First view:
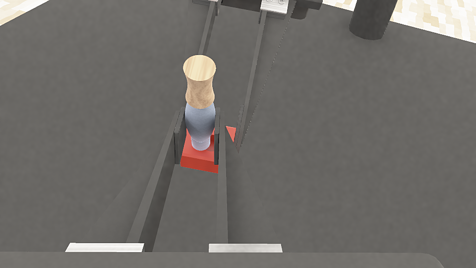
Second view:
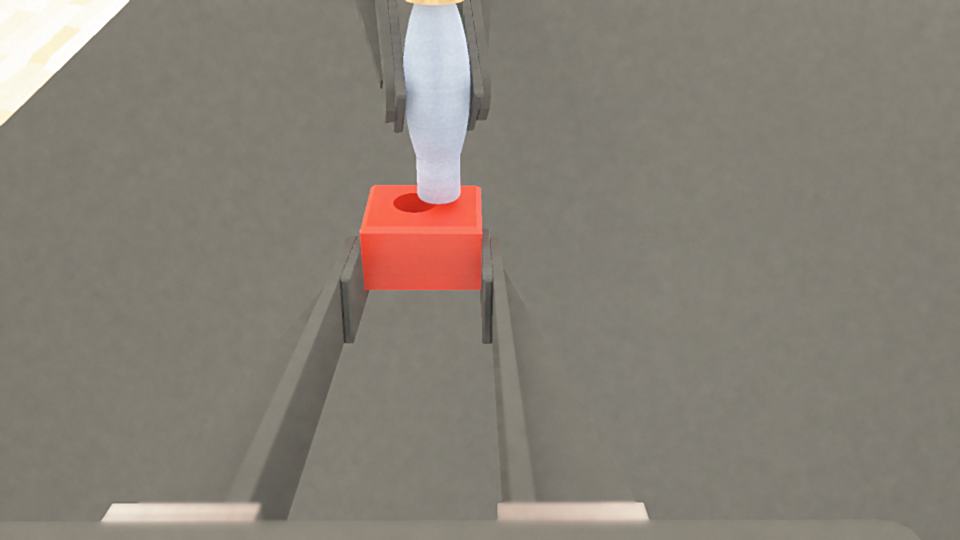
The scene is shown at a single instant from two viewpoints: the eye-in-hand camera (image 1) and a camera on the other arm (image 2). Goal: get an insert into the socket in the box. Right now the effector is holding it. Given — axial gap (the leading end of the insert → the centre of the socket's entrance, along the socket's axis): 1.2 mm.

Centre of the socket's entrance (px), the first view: [211, 142]
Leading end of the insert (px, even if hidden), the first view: [200, 142]
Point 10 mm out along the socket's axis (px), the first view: [212, 134]
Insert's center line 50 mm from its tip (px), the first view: [199, 88]
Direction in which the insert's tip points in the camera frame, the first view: [-0.08, 0.47, 0.88]
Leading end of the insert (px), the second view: [439, 194]
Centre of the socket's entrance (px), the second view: [415, 202]
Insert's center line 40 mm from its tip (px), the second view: [435, 18]
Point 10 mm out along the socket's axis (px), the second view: [413, 162]
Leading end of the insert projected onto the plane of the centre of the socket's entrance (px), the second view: [439, 199]
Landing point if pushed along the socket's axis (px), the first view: [200, 143]
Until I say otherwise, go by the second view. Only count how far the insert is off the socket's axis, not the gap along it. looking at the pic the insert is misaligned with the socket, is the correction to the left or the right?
to the left
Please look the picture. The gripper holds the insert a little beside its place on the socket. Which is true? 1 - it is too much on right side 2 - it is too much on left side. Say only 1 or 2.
1
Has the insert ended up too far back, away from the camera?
Yes
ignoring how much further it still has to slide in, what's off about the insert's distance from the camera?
it's too far
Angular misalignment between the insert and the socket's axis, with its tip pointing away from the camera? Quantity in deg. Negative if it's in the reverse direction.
-0.7
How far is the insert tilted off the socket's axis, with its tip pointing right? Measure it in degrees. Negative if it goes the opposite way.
0.1
